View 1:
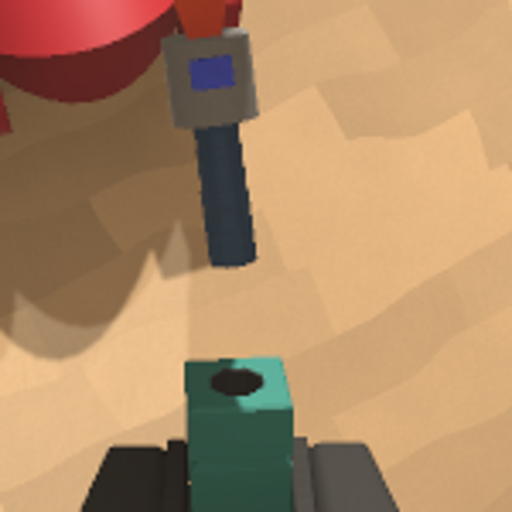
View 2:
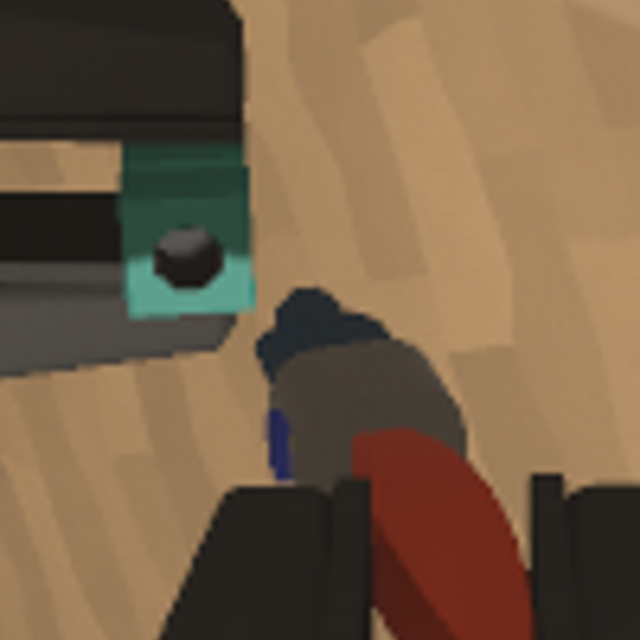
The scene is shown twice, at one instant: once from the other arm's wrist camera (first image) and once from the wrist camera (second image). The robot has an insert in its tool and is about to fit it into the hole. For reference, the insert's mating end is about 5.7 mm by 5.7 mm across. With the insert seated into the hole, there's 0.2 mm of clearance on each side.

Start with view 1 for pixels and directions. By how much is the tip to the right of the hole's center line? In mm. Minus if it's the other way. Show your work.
Tip at (233, 261), hole at (236, 381)
Gap along the axis ≈ 11.0 mm
Pushed straight in, it lands at (234, 340)
Its miss has a component of 1.6 px to the left
Scale that way ≈ 8.14 px/mm
Offset = 1.6 / 8.14 = 0.2 mm
So: -0.2

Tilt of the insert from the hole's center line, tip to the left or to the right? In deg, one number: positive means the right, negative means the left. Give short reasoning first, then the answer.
Tip at (233, 261)
30 mm back along its center line: (201, 18)
If it were straight, that would be at (229, 21)
The difference has a component of 28.4 px to the left
At about 8.62 px/mm, that's 28.4 / 8.62 = 3.3 mm
Its rear end leans asin(3.3 / 30) = 6° that way, so its tip points to the right
So: 6

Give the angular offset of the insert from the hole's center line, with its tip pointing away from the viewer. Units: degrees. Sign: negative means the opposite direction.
-8

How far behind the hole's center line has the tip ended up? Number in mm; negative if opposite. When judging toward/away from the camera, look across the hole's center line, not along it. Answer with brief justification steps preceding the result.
View 1: tip at (233, 261), hole at (236, 381)
View 2: tip at (307, 316), hole at (188, 259)
Let g be the gap along the axis, d the offset away from view 1's camera, and s the offset to the right in view 1
s ≈ -0.2 mm
In view 1 it looks 14.8 mm out along the axis: 0.86 g + 0.51 d = 14.8
In view 2 it looks 10.4 mm across the axis (right is positive): 1.0 d - 0.04 s = 10.4
Solving: g = 11.0 mm, d = 10.4 mm
So: 10.4
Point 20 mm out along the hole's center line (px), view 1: (234, 227)
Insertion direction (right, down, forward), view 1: [0.02, 0.93, 0.36]
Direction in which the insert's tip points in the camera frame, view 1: [0.13, 0.97, 0.23]
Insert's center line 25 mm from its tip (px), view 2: (372, 437)
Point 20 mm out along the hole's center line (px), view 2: (190, 368)
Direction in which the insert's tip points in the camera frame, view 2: [-0.28, -0.26, 0.92]
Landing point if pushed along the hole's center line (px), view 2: (300, 259)
